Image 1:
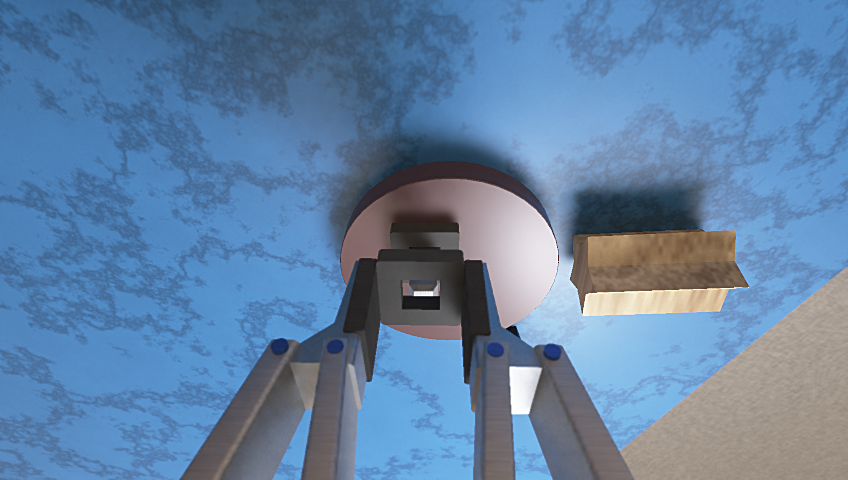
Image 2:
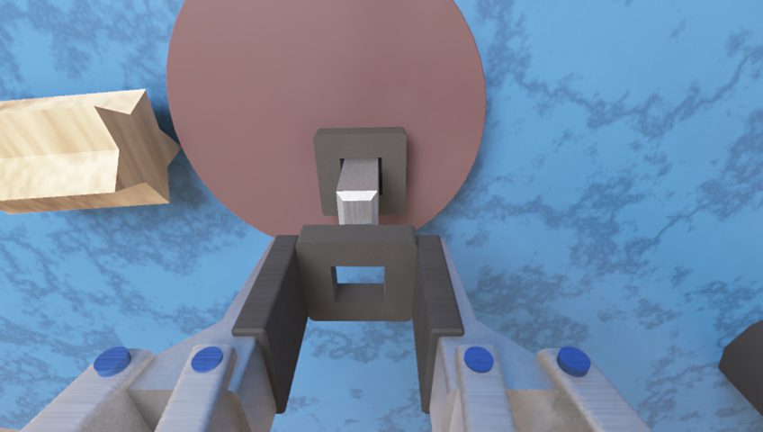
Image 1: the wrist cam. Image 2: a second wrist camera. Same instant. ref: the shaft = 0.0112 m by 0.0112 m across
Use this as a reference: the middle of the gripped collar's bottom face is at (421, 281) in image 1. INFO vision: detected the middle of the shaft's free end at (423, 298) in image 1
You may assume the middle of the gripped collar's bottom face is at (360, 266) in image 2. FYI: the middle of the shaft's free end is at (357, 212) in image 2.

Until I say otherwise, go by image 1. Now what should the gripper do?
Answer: Swing the gripped collar's tail end 5° further from the camera, pivoting on its leading end. Move the gripped collar 1.2 mm to the right and 14.3 mm further from the camera. Then push it straight on.
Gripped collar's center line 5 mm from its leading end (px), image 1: (420, 290)
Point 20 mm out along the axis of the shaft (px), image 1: (421, 338)
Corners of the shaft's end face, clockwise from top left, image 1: (413, 291), (432, 291), (433, 304), (414, 304)
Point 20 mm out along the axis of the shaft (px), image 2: (352, 257)
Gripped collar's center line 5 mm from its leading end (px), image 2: (359, 278)
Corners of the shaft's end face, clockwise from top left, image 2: (342, 200), (370, 200), (371, 223), (344, 224)
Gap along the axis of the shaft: 5.5 mm
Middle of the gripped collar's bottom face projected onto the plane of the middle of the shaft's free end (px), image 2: (361, 254)
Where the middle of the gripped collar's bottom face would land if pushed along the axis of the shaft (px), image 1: (421, 271)
